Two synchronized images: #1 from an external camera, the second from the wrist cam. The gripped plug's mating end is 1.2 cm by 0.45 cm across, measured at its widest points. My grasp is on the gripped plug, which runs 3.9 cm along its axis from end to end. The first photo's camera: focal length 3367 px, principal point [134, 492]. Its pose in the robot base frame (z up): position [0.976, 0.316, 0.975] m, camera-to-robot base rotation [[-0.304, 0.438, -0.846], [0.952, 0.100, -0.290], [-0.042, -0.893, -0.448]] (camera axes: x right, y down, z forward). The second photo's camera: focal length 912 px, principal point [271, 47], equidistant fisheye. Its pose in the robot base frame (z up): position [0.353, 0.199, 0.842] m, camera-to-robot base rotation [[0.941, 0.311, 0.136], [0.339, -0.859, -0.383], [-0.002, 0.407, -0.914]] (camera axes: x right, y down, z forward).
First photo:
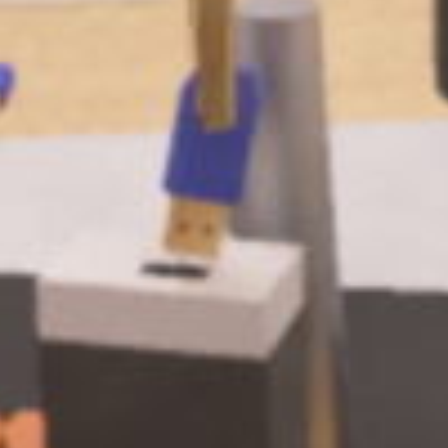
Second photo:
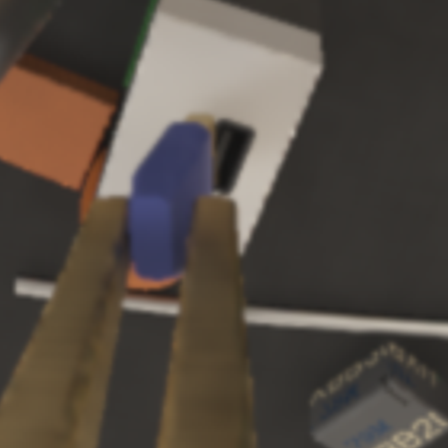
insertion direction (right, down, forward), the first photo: [0.04, 0.89, 0.45]
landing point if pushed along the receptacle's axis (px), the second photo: [203, 141]
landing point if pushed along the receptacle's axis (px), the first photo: [189, 263]
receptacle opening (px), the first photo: [174, 271]
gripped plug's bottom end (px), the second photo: [202, 148]
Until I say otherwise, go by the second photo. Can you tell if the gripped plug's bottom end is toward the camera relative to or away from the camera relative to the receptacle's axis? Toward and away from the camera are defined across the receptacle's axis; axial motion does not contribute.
toward
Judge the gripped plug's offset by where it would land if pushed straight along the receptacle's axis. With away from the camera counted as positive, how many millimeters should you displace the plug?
2.8 mm
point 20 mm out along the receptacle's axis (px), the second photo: [218, 225]
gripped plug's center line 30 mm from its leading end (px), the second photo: [165, 213]
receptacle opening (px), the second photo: [224, 157]
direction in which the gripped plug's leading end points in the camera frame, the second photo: [0.09, -0.19, 0.98]
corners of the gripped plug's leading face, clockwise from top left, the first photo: [159, 244], [217, 253], [219, 260], [161, 251]
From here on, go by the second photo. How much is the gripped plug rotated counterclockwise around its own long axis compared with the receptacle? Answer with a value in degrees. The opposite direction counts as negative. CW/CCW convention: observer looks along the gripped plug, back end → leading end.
21
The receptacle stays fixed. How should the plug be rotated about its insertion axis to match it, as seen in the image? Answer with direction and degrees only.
clockwise 21 degrees
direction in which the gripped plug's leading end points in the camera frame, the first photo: [-0.18, 0.92, 0.35]
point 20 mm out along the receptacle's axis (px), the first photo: [170, 179]
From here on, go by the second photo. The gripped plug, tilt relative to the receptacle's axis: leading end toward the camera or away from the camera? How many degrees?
away, 12°
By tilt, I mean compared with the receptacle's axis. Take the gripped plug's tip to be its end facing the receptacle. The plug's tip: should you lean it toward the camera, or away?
toward
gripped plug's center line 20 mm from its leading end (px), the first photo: [207, 159]
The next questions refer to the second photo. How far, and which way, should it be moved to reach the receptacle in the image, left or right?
3.9 mm right
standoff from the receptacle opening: 2.5 mm
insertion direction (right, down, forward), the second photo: [0.00, -0.41, 0.91]
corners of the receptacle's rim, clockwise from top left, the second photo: [221, 123], [250, 132], [226, 190], [199, 182]
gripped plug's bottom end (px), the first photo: [189, 252]
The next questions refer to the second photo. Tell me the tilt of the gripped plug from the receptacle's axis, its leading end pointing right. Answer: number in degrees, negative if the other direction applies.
7
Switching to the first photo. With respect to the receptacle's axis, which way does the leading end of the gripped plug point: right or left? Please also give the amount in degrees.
left, 13°
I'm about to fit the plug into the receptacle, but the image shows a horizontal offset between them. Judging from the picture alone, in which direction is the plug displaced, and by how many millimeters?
Right, 3.2 mm.
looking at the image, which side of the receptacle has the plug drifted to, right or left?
right
